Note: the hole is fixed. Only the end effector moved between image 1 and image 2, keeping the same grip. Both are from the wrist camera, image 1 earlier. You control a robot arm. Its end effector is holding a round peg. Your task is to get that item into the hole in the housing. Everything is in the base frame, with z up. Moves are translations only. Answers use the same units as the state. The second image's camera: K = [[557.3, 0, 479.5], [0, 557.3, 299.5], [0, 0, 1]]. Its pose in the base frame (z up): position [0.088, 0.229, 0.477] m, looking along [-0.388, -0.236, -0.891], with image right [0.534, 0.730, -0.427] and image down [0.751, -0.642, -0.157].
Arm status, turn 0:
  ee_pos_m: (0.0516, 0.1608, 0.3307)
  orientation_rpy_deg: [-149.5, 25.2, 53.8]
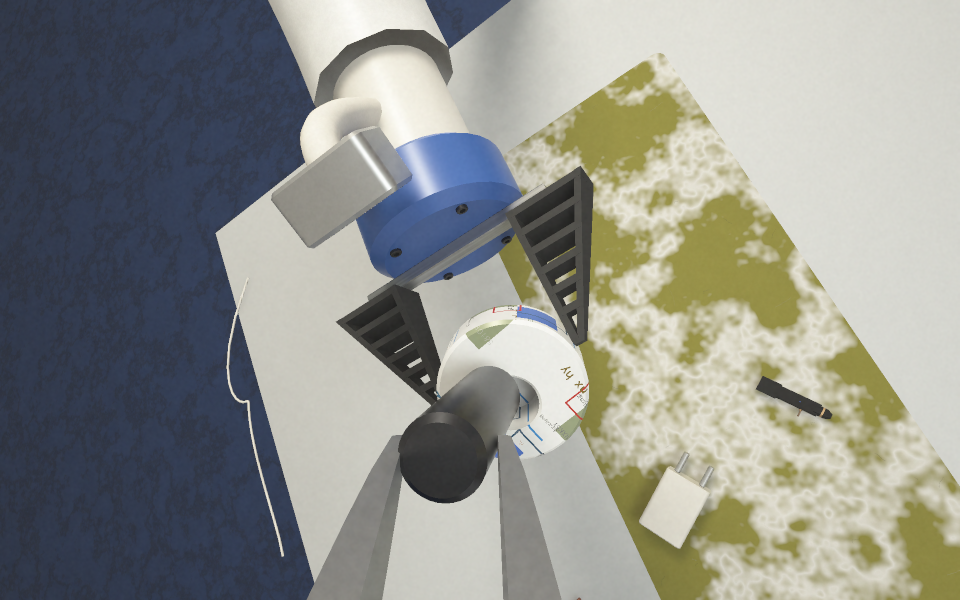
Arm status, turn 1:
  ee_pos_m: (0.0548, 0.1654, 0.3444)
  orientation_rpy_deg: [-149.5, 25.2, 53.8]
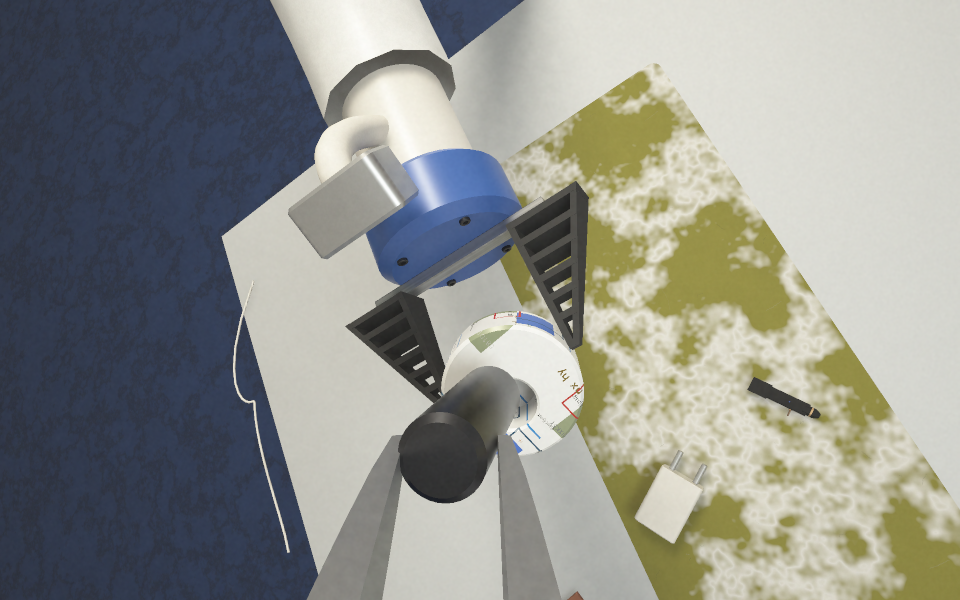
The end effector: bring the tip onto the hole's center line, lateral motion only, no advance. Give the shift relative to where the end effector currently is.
(0.0131, -0.0053, -0.0081)
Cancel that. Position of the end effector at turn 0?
(0.0516, 0.1608, 0.3307)
